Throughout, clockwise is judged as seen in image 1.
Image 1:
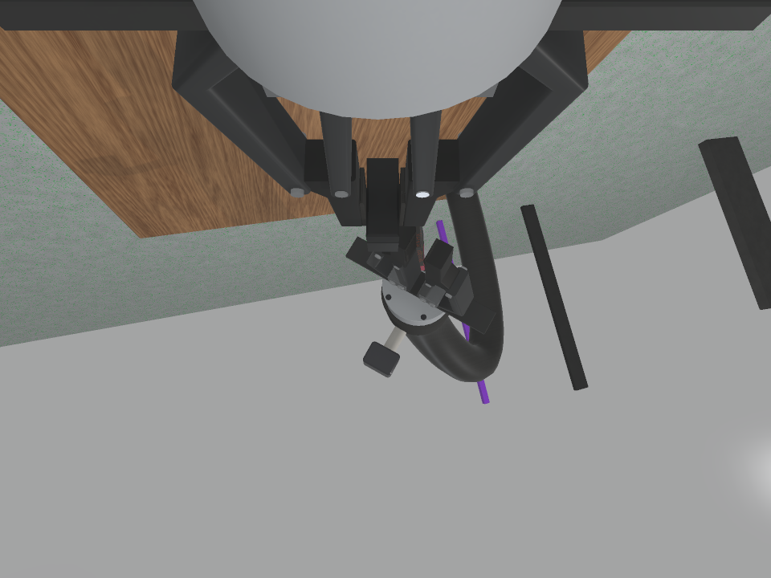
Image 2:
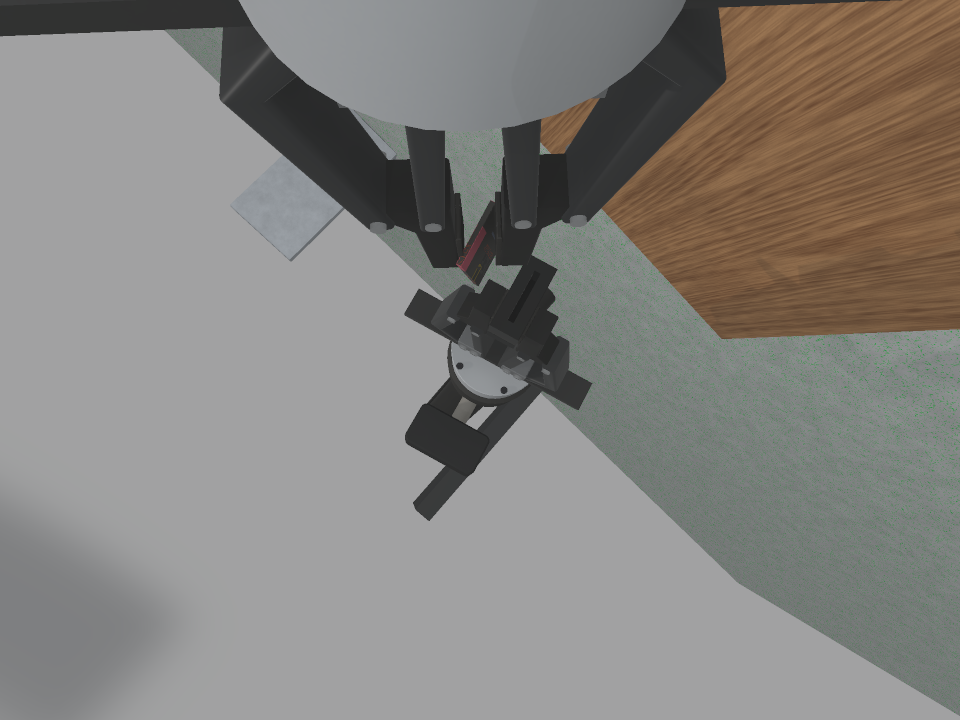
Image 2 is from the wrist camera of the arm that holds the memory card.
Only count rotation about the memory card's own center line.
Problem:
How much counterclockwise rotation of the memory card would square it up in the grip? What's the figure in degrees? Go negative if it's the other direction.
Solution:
-31

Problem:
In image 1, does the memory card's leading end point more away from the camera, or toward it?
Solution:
Toward
